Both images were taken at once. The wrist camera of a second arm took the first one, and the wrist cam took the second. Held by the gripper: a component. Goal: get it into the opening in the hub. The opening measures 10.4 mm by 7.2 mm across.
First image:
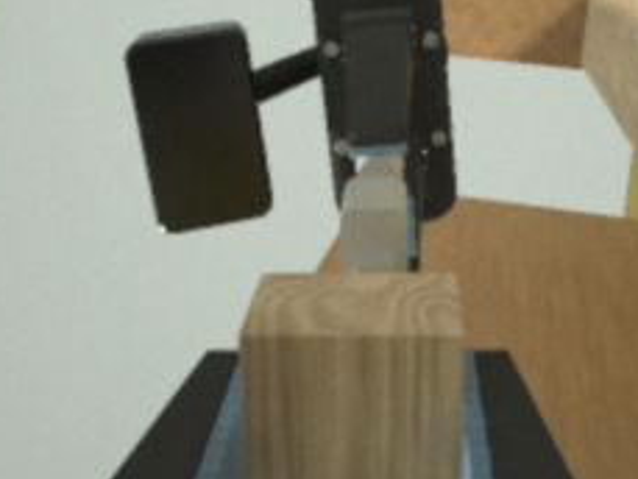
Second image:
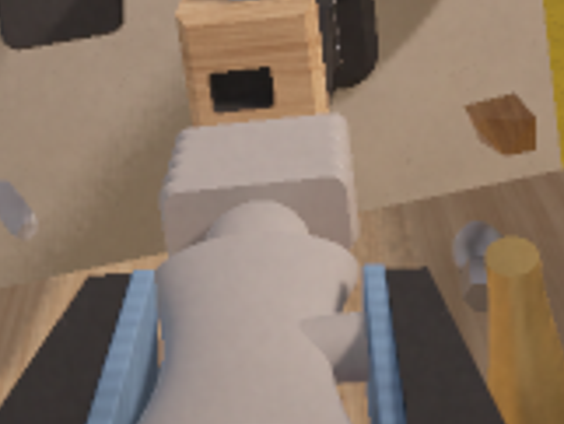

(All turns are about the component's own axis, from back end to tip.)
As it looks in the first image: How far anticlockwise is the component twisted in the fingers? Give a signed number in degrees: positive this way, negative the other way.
-5.1
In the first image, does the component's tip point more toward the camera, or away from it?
toward
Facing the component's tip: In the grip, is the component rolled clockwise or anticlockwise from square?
clockwise
